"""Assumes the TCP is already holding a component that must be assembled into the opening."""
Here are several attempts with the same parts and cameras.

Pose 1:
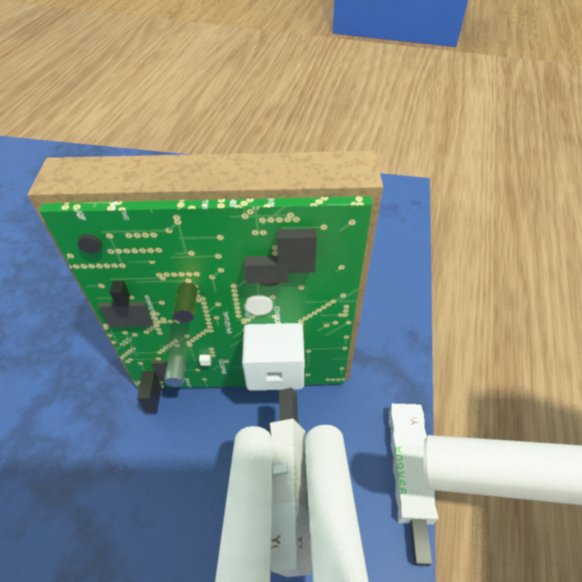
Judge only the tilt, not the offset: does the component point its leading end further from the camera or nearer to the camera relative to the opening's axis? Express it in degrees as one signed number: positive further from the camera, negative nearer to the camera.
0
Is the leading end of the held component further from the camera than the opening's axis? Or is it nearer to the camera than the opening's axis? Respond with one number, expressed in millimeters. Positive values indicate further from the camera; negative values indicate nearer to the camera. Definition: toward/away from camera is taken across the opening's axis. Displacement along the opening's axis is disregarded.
4.5
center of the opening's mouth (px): (274, 376)

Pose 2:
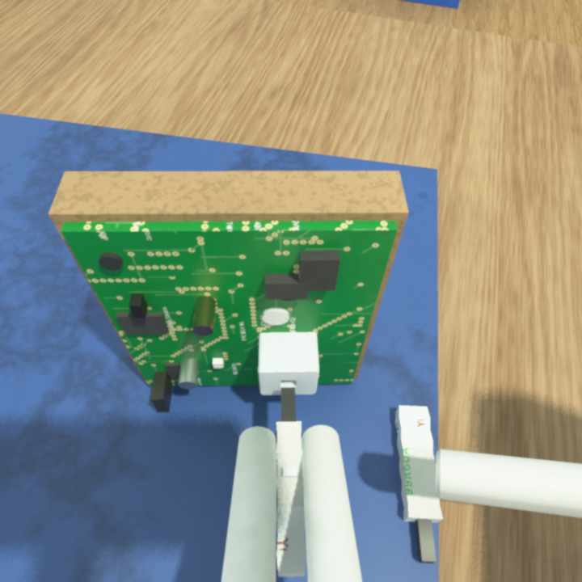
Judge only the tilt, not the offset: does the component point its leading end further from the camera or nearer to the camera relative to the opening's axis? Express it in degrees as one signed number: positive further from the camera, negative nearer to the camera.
0
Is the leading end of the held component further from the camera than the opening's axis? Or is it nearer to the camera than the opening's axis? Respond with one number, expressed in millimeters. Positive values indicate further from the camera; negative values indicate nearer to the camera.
0.0
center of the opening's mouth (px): (288, 383)

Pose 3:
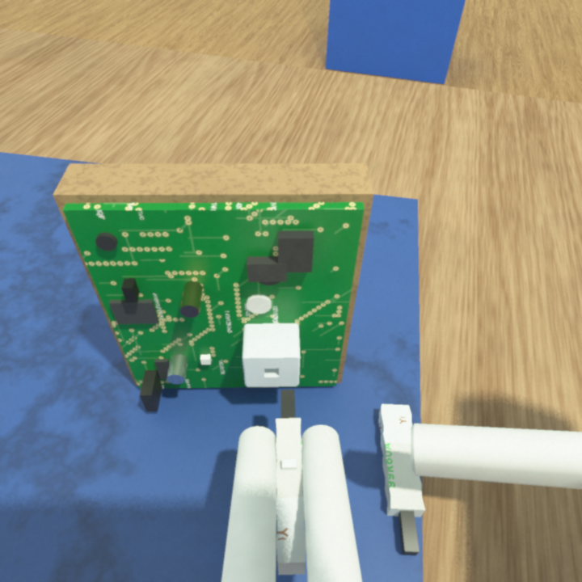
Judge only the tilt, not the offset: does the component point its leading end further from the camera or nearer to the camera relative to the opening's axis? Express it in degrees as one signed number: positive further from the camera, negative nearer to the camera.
2
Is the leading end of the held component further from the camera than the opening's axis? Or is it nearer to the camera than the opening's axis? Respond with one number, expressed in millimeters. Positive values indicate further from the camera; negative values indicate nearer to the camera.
-0.2
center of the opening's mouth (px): (271, 372)

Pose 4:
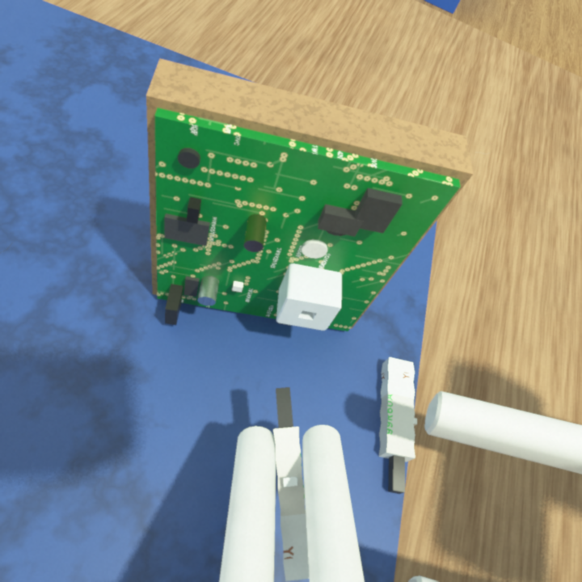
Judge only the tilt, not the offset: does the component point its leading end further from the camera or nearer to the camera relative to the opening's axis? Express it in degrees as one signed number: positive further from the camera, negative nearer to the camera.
-10
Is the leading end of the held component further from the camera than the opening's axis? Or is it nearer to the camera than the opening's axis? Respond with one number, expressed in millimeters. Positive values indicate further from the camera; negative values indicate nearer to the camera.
-1.1
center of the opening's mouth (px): (307, 315)

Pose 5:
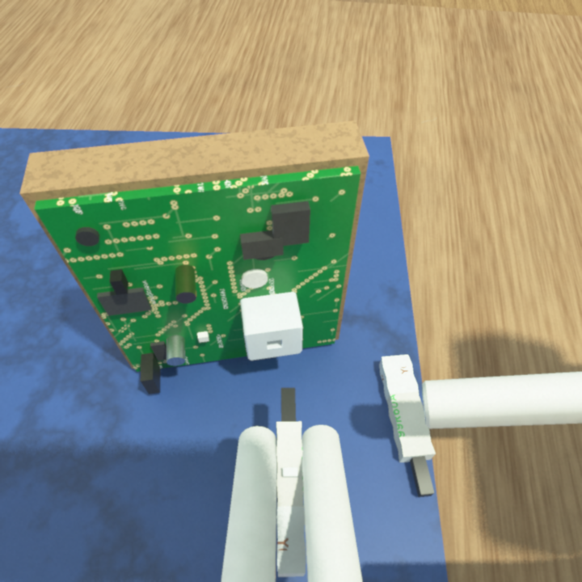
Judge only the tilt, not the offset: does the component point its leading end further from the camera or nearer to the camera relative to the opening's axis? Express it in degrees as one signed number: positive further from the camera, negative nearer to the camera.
0
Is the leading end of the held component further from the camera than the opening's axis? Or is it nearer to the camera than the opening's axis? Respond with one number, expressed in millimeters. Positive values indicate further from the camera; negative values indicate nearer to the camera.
2.5
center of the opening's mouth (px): (274, 344)

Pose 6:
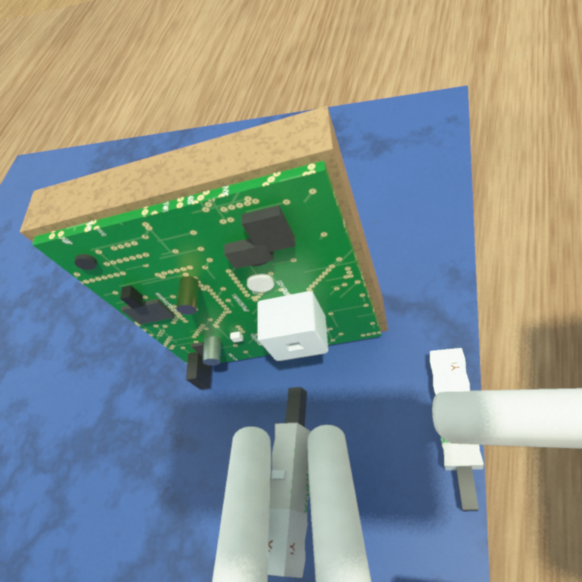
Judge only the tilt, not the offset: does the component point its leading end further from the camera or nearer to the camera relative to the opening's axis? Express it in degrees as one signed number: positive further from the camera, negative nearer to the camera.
-1
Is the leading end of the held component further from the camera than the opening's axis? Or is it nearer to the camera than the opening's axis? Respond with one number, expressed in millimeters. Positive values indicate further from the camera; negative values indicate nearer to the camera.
4.0
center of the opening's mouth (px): (294, 346)

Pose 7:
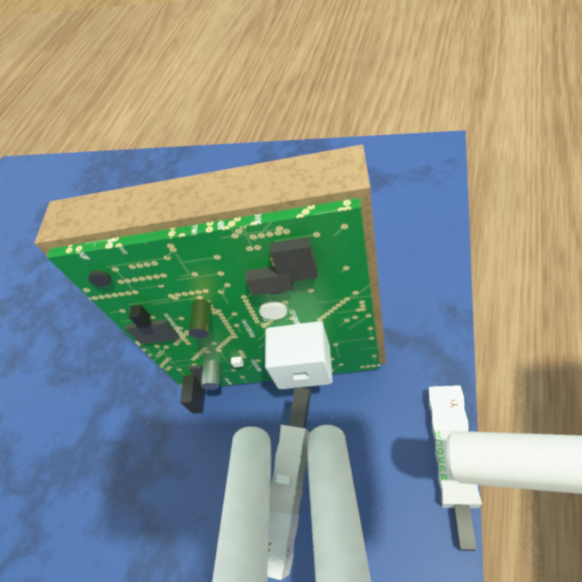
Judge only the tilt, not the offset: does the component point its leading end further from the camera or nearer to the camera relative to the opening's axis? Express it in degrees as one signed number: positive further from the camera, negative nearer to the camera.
-11
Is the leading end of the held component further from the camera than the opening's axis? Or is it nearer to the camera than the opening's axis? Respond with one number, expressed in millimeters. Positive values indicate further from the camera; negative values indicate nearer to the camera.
-1.0
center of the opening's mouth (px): (300, 375)

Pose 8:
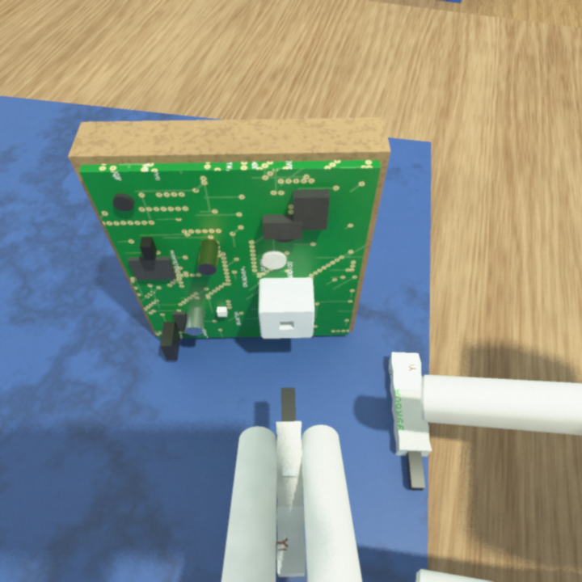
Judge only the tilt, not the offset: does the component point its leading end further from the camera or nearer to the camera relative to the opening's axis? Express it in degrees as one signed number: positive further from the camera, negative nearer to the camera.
0
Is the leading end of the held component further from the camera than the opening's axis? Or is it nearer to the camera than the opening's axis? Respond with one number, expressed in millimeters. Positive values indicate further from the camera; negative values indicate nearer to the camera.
0.0
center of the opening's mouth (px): (286, 325)
